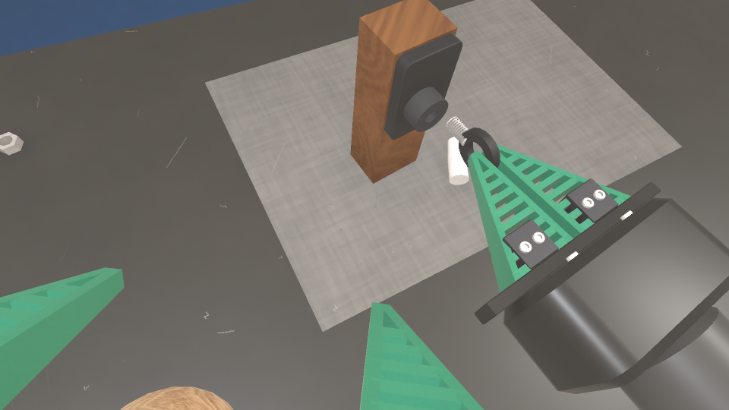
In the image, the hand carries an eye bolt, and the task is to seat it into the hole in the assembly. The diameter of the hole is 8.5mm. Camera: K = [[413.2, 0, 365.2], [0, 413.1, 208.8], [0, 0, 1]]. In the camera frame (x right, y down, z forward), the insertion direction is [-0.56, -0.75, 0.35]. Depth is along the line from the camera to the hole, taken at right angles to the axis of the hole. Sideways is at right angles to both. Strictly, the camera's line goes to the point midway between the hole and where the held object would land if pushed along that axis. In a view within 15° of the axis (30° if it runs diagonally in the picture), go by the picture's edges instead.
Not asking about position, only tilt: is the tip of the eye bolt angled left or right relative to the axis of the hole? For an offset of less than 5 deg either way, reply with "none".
none

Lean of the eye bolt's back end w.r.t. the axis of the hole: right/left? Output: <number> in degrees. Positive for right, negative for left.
0

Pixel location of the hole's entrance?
x=432, y=116

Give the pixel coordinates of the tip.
x=451, y=121

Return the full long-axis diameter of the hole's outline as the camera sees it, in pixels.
16 px

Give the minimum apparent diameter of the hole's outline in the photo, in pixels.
7 px

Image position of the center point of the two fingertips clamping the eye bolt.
x=479, y=151

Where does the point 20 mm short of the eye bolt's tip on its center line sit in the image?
x=476, y=148

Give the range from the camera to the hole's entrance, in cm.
22.8 cm

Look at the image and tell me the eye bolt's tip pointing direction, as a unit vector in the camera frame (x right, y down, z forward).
[-0.56, -0.76, 0.34]

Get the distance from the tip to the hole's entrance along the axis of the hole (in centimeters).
0.9 cm

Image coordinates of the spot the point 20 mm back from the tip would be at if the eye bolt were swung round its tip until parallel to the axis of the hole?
x=476, y=148

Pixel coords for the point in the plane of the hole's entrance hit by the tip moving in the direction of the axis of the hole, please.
x=440, y=109

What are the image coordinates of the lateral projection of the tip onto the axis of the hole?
x=442, y=128

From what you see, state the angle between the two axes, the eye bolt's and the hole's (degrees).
1 deg
